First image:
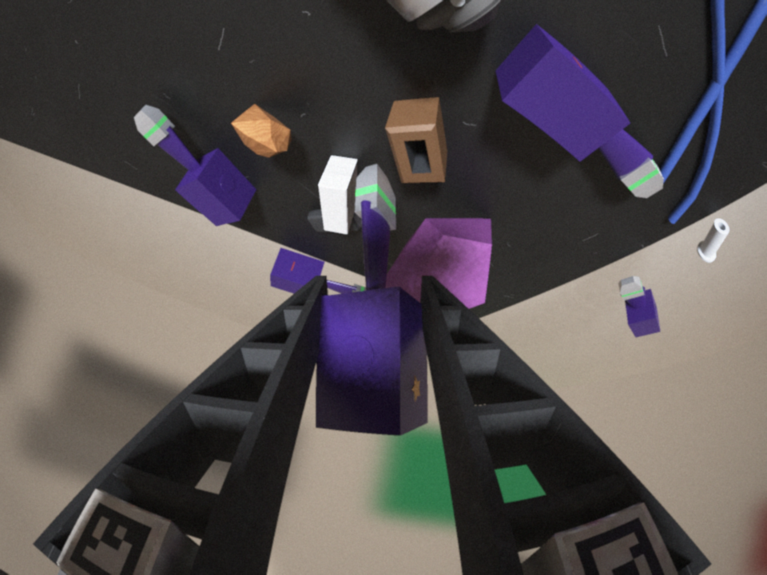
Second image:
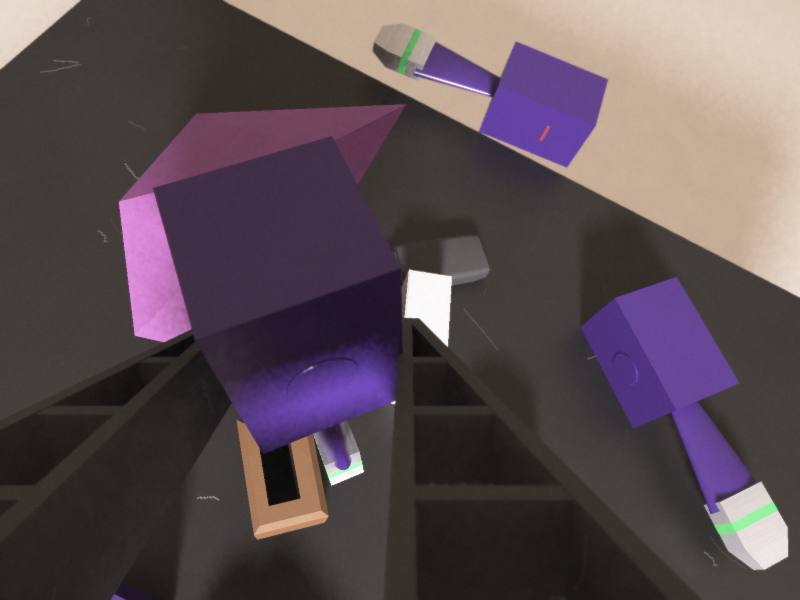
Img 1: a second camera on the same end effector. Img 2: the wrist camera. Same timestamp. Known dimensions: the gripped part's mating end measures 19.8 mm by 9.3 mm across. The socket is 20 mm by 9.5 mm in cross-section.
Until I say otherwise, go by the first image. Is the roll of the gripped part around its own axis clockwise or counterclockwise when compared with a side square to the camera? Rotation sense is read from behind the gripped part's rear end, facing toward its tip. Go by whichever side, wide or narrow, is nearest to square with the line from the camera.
counterclockwise

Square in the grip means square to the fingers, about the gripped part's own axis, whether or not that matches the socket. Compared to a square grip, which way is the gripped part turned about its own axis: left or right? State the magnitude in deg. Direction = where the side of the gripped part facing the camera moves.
23° left

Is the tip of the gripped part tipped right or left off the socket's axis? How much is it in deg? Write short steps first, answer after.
Tip at [377, 172]
50 mm back along its center line: [375, 278]
If it were straight, that would be at [350, 268]
The difference has a component of 27.0 px right
At about 2.72 px/mm, that's 27.0 / 2.72 = 9.9 mm
Its rear end leans asin(9.9 / 50) = 11° that way, so its tip points left
=> 11° left

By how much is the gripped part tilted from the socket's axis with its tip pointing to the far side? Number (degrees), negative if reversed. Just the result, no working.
-7

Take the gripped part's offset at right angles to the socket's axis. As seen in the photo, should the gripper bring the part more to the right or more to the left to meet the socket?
It should bring it more to the right.

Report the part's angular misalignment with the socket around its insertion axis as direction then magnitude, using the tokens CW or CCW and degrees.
CCW 8

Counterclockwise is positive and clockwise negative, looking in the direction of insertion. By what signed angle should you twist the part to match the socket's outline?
-8°

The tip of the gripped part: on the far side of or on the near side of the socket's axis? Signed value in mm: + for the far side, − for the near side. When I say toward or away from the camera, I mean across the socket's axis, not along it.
4.6
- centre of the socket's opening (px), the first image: [418, 157]
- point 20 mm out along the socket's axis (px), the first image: [413, 187]
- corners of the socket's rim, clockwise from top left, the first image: [403, 141], [425, 139], [431, 172], [412, 173]
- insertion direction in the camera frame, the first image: [0.18, -0.88, 0.43]
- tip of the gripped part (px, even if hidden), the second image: [338, 456]
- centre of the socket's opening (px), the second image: [279, 469]
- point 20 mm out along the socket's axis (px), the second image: [278, 457]
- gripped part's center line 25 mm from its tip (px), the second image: [329, 424]
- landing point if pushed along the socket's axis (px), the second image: [335, 463]
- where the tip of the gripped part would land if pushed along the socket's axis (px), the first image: [381, 156]
